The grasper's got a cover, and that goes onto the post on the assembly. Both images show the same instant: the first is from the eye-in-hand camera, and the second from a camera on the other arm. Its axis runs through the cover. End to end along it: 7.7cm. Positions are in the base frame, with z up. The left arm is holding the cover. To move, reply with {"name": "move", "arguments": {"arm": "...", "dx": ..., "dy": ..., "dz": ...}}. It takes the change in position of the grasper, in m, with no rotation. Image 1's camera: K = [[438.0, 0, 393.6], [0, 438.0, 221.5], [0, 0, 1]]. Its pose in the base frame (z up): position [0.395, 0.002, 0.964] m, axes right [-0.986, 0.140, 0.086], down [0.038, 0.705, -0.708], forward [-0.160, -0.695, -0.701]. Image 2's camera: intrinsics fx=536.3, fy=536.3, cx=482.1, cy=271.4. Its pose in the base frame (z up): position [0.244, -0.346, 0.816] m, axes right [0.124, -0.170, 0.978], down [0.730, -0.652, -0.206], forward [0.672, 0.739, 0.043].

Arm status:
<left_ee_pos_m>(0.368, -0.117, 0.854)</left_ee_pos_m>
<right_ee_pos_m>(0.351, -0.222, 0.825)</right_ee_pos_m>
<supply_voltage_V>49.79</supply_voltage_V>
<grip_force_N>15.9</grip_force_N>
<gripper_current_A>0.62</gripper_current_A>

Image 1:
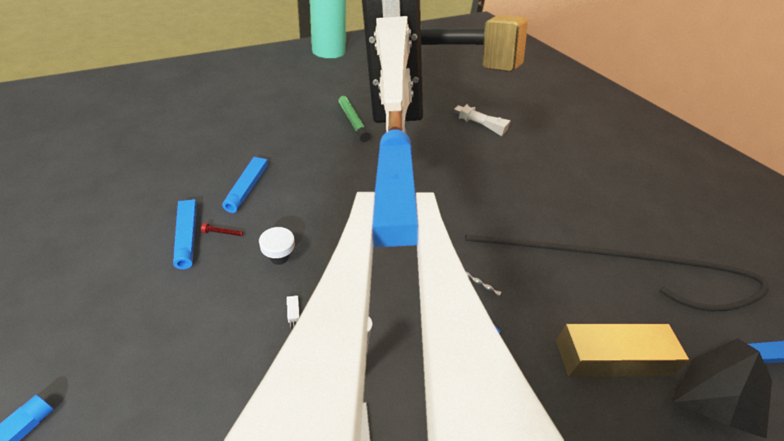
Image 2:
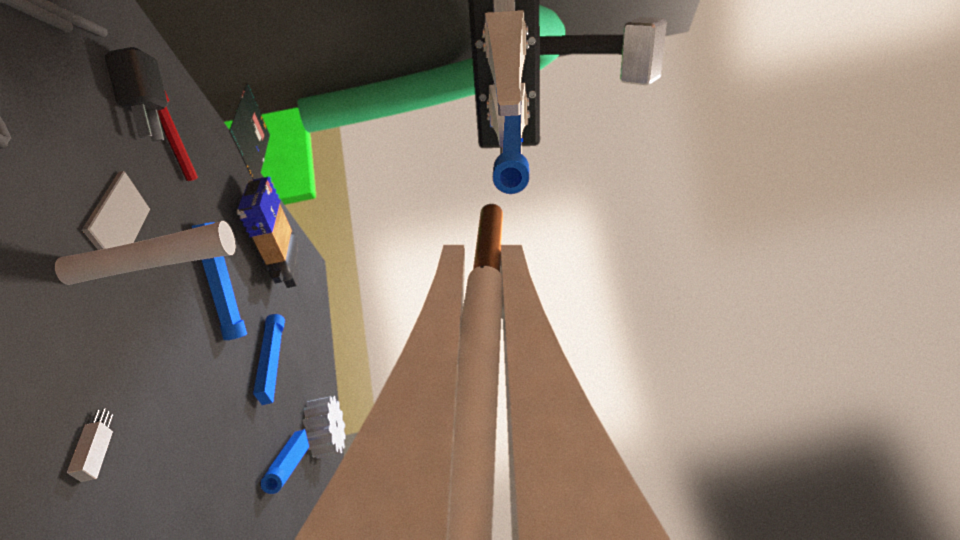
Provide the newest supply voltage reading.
49.79 V
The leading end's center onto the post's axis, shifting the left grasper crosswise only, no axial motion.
{"name": "move", "arguments": {"arm": "left", "dx": 0.000, "dy": 0.001, "dz": -0.006}}
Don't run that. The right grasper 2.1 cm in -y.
{"name": "move", "arguments": {"arm": "right", "dx": 0.000, "dy": -0.021, "dz": 0.000}}
